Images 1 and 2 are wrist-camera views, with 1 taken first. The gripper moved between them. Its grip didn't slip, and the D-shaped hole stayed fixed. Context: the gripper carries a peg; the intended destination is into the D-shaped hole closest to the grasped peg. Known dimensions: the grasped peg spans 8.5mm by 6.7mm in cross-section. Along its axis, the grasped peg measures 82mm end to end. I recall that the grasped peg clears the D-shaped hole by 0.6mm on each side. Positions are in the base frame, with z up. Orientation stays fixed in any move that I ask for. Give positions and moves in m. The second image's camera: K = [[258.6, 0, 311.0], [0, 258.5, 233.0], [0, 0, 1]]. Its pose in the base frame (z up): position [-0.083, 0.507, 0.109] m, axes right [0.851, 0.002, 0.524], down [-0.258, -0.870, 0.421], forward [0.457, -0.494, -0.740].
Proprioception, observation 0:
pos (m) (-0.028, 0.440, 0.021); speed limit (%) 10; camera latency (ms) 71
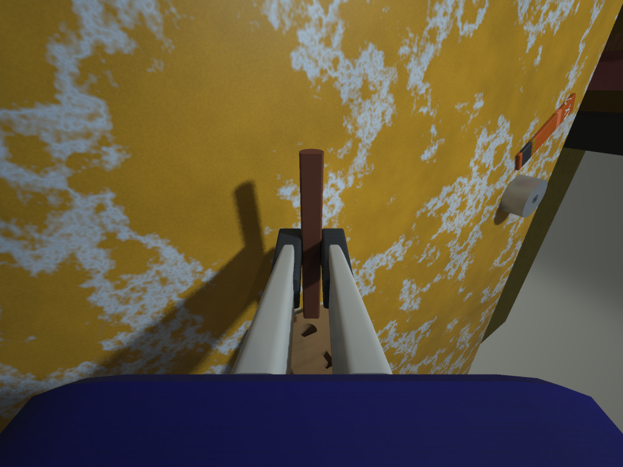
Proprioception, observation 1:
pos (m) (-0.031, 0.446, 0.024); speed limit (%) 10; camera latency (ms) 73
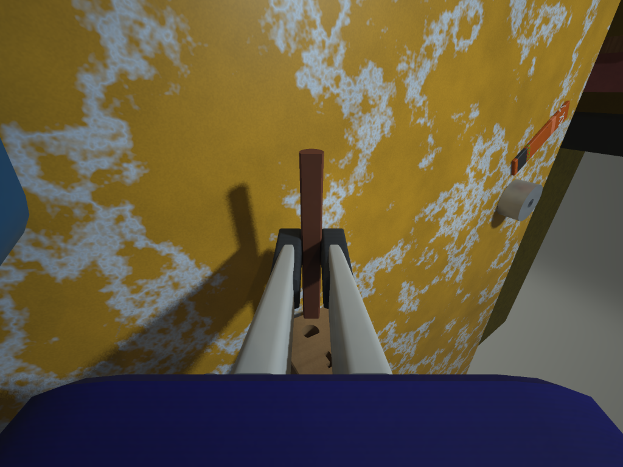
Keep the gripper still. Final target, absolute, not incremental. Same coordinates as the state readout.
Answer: (-0.031, 0.446, 0.024)
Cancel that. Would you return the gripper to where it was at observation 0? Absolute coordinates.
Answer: (-0.028, 0.440, 0.021)
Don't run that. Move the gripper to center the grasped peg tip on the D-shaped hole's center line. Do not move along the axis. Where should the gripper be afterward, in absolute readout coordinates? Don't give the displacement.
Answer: (-0.028, 0.446, 0.021)
